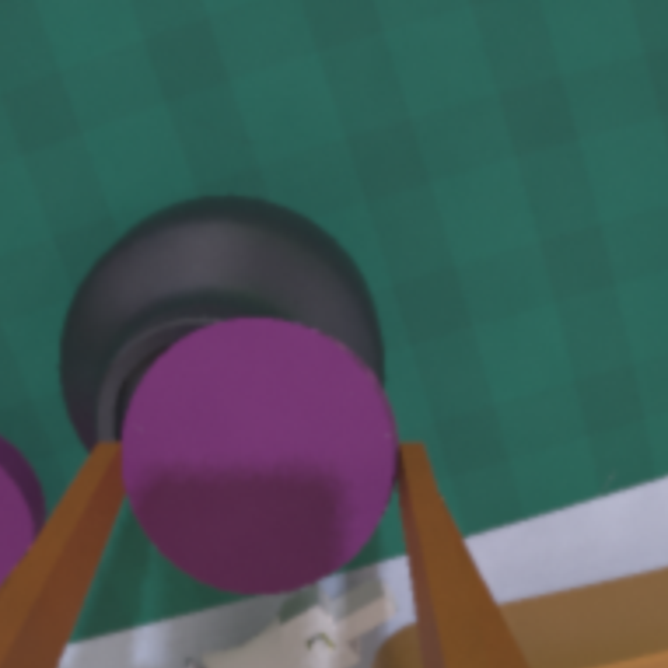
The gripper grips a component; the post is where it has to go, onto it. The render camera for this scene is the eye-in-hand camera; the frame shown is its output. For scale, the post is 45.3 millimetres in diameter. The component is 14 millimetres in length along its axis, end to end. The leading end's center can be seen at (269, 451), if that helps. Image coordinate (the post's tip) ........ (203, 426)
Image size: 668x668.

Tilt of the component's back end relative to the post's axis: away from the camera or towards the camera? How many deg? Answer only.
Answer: 15° towards
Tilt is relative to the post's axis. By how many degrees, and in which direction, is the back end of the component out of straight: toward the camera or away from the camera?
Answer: 15°, toward the camera
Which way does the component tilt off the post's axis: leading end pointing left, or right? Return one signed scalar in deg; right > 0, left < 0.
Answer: 12
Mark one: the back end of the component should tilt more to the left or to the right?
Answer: right
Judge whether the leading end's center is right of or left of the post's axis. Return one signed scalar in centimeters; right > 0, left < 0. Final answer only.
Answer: 1.4
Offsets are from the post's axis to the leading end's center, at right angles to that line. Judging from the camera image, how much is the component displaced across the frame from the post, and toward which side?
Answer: 14 mm toward the right
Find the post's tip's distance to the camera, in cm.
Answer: 20.8 cm
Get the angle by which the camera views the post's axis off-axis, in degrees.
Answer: 22
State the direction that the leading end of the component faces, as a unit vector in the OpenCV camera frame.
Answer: [0.16, -0.05, 0.99]
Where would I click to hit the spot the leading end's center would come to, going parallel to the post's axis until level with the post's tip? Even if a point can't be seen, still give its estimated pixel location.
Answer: (271, 430)
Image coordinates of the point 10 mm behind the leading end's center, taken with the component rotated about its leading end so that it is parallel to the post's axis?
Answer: (266, 472)
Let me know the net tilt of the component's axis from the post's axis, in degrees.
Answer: 19
